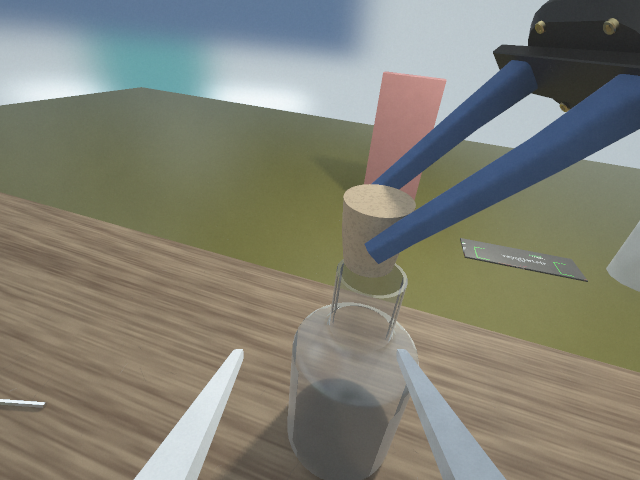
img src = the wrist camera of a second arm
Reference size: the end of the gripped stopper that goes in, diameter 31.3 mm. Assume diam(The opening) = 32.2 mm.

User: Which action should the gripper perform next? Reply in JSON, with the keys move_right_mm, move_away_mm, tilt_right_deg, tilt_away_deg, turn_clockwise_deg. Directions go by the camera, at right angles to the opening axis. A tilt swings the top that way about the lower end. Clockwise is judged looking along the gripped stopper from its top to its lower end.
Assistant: {"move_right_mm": 3.1, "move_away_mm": -7.4, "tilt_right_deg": 1, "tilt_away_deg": 3, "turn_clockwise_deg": 0}

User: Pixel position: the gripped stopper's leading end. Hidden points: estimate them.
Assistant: (368, 261)

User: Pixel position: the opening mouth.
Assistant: (371, 273)

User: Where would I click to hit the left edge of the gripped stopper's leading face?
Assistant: (343, 256)

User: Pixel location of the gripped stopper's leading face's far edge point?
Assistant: (371, 247)

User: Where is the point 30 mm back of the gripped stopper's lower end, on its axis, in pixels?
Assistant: (377, 211)

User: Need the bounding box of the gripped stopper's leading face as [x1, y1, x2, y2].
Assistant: [343, 246, 393, 277]

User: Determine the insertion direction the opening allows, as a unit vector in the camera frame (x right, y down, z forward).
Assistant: [-0.09, 0.84, 0.53]

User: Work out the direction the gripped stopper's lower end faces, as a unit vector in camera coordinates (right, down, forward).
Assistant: [-0.06, 0.82, 0.57]

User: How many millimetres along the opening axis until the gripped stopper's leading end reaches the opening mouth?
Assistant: 2 mm

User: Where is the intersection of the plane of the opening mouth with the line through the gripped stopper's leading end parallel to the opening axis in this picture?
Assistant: (367, 264)
